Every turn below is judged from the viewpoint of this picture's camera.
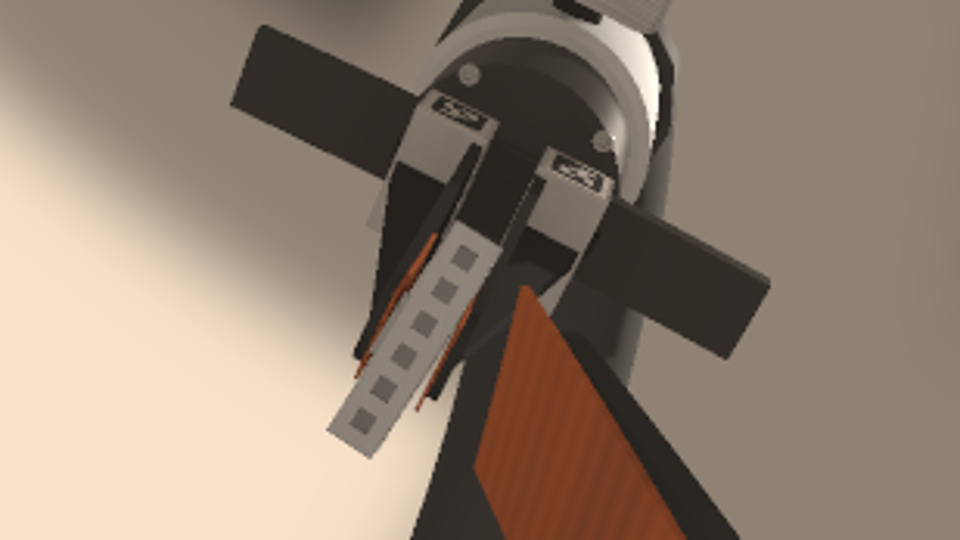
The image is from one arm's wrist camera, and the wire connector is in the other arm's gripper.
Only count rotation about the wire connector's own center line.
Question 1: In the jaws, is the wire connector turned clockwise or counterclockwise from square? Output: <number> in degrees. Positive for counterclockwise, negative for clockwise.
-4.8
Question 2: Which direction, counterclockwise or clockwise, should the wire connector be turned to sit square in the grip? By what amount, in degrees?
counterclockwise, 4.8°
